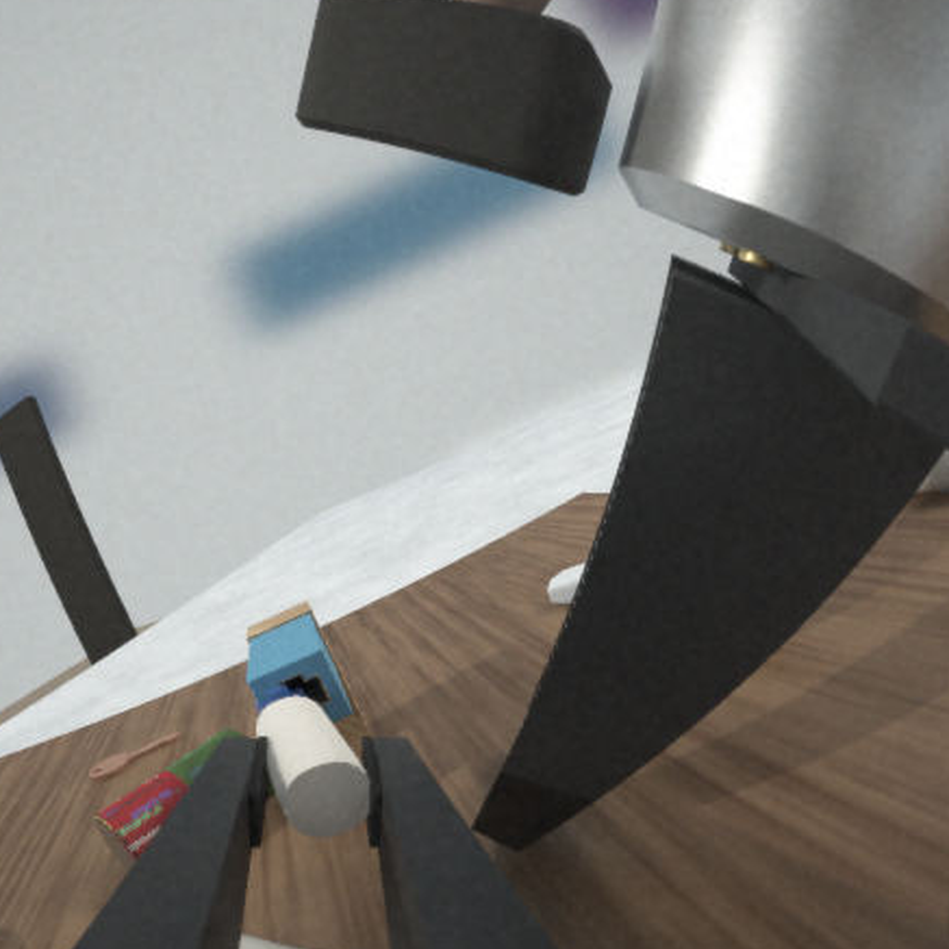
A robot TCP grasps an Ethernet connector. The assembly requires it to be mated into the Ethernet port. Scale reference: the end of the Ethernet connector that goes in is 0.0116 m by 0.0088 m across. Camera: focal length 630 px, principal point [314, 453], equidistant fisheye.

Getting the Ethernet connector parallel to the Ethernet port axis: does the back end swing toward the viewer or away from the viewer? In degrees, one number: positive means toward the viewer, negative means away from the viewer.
-3

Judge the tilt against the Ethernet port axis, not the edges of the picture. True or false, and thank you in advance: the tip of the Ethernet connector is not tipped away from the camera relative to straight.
False

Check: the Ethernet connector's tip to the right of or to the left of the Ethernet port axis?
Left

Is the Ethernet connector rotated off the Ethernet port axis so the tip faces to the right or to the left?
Left

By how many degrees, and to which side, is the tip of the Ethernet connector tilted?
7° to the left

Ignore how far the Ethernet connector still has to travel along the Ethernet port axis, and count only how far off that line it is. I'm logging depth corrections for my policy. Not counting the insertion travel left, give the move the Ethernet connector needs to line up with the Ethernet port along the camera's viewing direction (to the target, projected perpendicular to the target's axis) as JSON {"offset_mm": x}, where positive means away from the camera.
{"offset_mm": -1}

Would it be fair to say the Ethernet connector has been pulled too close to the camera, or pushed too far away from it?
pushed

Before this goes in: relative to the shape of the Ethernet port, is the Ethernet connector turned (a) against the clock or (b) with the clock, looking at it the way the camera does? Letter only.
b

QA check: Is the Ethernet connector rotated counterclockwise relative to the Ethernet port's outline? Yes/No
No

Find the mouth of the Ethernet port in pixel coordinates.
[300, 698]

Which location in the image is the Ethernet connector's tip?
[281, 707]

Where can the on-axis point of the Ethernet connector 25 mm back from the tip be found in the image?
[299, 742]

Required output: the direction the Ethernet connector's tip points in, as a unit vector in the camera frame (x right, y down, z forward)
[-0.19, 0.10, 0.98]

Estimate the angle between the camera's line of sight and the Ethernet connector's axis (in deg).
19

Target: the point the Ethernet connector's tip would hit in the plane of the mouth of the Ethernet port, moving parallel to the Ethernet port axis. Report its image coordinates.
[281, 706]
